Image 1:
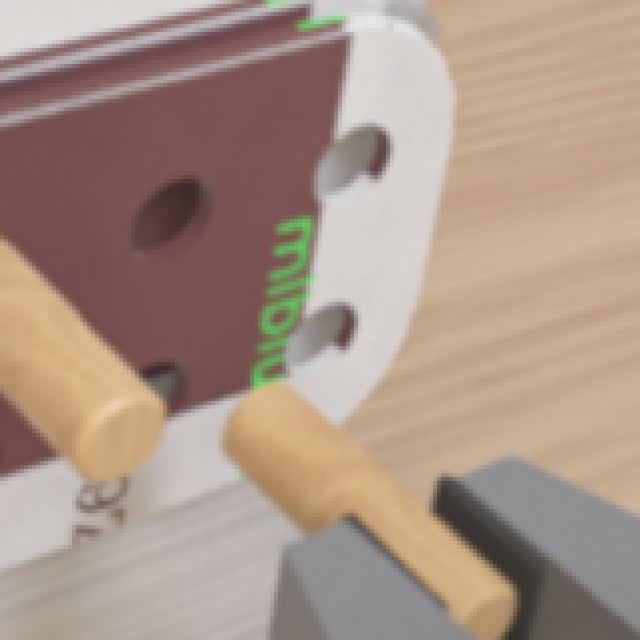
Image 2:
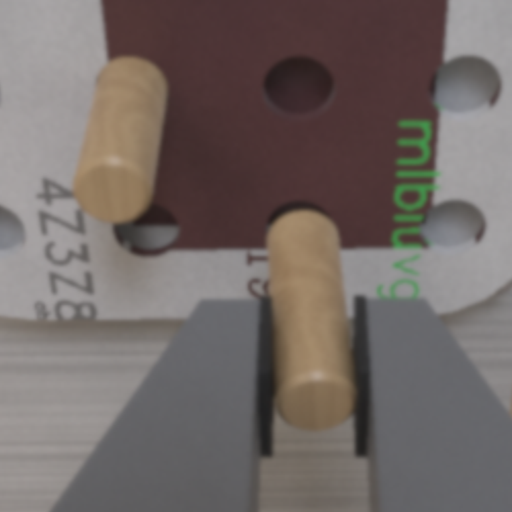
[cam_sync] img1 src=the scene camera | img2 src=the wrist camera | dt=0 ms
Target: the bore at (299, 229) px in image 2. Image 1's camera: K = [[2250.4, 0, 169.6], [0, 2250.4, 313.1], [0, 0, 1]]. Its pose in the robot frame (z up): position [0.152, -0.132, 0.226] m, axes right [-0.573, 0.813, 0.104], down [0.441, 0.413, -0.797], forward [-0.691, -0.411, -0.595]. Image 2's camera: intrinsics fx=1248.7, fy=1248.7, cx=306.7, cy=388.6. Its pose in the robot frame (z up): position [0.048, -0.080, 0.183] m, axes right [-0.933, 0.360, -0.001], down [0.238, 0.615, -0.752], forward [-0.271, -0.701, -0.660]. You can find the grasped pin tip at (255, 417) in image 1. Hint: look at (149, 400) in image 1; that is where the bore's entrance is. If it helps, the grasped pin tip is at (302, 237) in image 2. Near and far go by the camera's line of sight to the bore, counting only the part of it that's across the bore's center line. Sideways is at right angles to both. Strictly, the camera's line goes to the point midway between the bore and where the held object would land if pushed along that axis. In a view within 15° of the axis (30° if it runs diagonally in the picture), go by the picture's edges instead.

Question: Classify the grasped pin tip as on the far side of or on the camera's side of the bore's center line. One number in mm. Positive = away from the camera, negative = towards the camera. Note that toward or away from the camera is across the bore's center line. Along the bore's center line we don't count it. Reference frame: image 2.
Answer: -9.8
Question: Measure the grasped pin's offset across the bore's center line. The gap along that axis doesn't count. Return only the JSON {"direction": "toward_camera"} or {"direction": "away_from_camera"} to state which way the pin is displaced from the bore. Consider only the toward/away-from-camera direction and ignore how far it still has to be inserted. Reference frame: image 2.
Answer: {"direction": "toward_camera"}
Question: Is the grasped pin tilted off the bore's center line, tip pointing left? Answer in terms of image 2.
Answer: yes
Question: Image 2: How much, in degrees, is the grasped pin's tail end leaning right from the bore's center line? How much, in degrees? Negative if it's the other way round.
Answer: 2
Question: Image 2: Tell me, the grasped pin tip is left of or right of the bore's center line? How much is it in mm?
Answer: right, 0.4 mm
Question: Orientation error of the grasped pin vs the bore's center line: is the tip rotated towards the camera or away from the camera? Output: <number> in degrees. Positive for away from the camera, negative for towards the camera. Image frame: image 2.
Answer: -2
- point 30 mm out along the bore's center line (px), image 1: (320, 574)
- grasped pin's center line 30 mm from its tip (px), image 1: (457, 610)
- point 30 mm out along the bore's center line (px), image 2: (301, 355)
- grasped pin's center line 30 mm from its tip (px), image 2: (315, 388)
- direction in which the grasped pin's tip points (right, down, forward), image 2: [-0.05, -0.69, 0.73]
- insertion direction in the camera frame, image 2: [-0.01, -0.66, 0.75]
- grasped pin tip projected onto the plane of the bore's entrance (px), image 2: (301, 172)
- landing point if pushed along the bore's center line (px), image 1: (161, 326)
